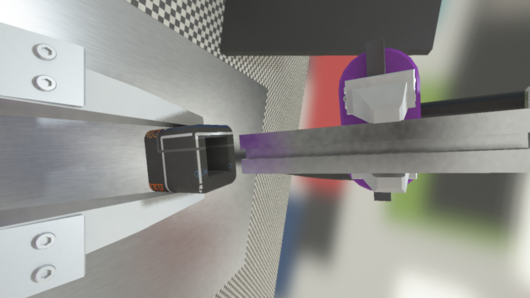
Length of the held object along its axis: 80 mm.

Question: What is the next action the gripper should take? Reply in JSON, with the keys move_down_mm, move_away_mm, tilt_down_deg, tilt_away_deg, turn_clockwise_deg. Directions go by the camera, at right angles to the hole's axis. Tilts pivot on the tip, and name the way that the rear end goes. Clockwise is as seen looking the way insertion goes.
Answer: {"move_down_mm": 0.3, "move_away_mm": 0.0, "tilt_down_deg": 0, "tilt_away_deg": 0, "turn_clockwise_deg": 0}

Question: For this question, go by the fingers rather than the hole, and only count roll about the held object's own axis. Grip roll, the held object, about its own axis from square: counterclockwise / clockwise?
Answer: Clockwise

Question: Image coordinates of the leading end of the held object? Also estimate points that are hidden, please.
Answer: (249, 152)

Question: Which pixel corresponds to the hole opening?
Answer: (219, 155)

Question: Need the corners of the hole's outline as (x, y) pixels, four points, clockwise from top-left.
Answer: (206, 137), (228, 136), (231, 170), (209, 176)

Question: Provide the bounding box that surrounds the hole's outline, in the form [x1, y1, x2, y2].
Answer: [206, 136, 231, 176]

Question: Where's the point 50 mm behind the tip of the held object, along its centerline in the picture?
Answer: (388, 145)

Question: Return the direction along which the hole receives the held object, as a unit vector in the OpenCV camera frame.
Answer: [-0.90, 0.05, 0.43]

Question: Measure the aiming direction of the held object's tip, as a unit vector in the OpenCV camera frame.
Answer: [-0.90, 0.05, 0.43]

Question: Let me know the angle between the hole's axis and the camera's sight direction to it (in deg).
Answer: 54 degrees

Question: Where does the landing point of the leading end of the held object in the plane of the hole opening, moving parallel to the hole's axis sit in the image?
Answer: (219, 154)

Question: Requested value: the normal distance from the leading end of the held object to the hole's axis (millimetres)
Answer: 0.3 mm
